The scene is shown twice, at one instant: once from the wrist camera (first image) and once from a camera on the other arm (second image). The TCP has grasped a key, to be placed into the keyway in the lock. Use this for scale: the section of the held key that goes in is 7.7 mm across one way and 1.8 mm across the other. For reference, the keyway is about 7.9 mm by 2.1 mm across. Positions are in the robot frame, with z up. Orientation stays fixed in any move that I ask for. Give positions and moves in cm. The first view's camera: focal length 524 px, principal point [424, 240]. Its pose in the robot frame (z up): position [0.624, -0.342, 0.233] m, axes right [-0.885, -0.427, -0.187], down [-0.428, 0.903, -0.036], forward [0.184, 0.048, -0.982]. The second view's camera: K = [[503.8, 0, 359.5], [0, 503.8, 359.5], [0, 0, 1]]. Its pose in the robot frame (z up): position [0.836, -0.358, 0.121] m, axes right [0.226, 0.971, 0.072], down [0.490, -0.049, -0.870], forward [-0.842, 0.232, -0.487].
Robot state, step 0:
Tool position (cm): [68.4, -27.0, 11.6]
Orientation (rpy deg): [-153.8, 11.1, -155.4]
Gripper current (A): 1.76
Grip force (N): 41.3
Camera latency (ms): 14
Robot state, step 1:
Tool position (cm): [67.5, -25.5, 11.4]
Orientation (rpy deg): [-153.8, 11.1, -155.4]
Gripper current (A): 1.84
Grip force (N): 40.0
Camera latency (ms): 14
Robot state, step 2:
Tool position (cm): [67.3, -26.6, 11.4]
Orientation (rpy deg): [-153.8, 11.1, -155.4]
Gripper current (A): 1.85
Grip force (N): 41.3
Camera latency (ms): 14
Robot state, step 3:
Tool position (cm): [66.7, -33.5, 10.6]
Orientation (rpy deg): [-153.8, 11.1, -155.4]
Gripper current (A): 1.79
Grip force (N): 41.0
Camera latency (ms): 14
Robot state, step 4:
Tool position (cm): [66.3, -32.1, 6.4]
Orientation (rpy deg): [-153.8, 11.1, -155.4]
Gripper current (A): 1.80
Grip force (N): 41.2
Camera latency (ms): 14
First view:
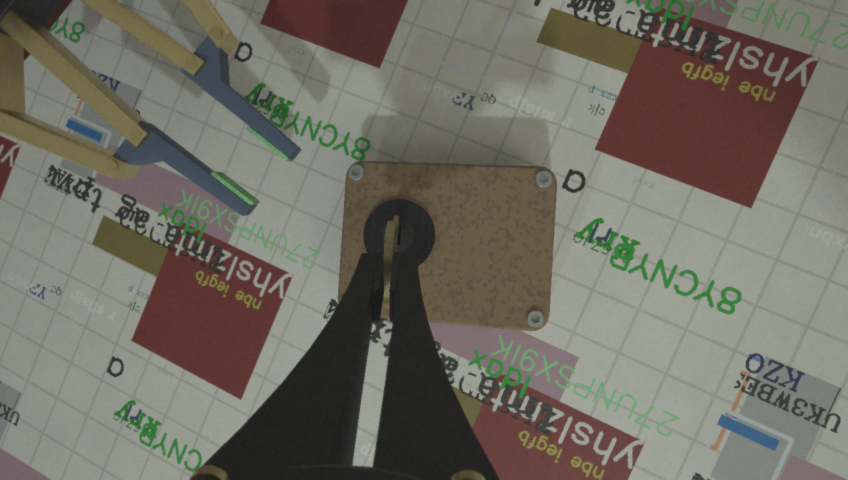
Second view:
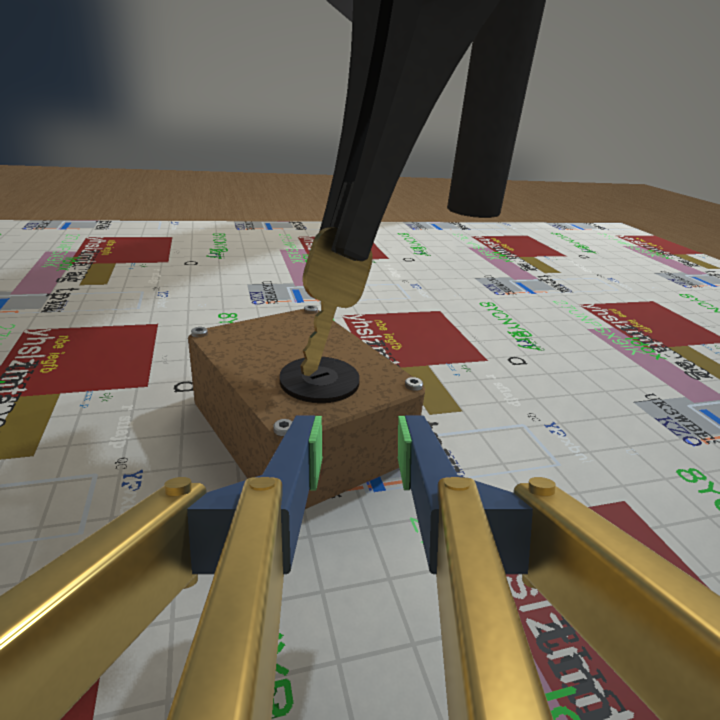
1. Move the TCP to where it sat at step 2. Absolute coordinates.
[67.3, -26.6, 11.4]
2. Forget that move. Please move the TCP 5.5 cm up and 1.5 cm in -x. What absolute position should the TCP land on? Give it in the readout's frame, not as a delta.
[64.8, -32.1, 11.9]
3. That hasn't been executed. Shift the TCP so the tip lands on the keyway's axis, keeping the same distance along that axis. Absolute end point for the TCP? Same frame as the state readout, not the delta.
[66.0, -31.5, 6.4]
